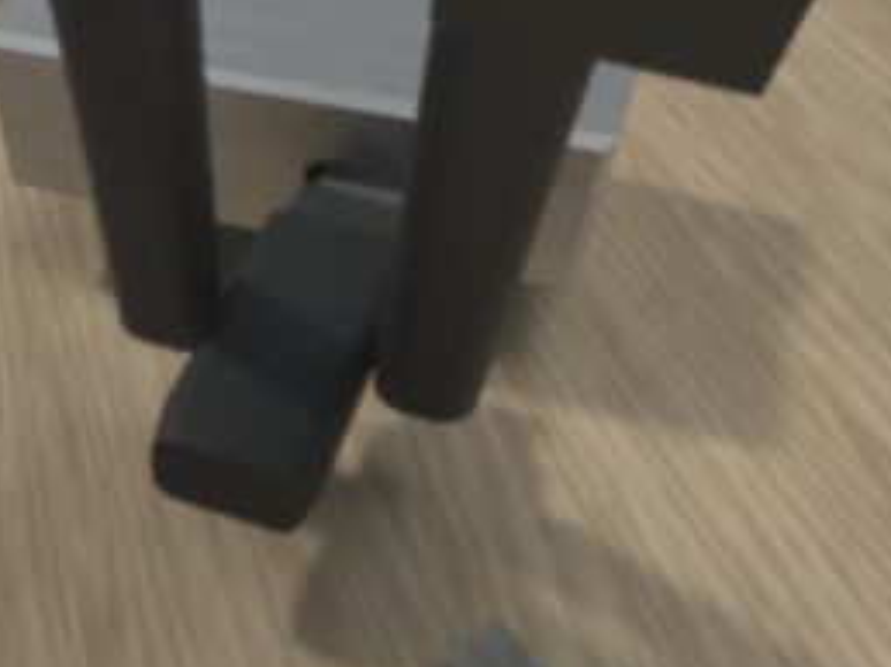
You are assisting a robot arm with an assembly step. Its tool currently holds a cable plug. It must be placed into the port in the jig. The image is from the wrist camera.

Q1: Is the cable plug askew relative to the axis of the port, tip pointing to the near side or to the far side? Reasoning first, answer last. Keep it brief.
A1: If it were straight, the cable plug would be seen about 35° from end-on
It's seen about 38° from end-on
Its tail end leans 38 - 35 = 3° to the far side, so its tip points to the near side
=> near side

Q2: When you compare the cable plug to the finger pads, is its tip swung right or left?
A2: right

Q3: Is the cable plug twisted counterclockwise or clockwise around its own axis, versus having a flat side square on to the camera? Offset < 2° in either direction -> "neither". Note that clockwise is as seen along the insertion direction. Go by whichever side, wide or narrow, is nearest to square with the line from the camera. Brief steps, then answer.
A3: Across its tip, its midline runs from (296, 200) to (415, 234)
Square to the camera, that would run from (299, 186) to (410, 247)
So it's rolled about 15° counterclockwise
=> counterclockwise

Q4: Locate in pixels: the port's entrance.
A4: (365, 196)

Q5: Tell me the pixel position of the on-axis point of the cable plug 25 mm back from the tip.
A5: (297, 338)

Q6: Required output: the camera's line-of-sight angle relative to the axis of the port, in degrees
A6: 34°

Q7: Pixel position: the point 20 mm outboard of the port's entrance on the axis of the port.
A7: (324, 284)

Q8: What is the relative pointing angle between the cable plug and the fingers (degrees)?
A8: 78°

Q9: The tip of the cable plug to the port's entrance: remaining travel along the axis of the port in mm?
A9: 4.9 mm

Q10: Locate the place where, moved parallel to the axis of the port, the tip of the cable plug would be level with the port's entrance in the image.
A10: (365, 197)
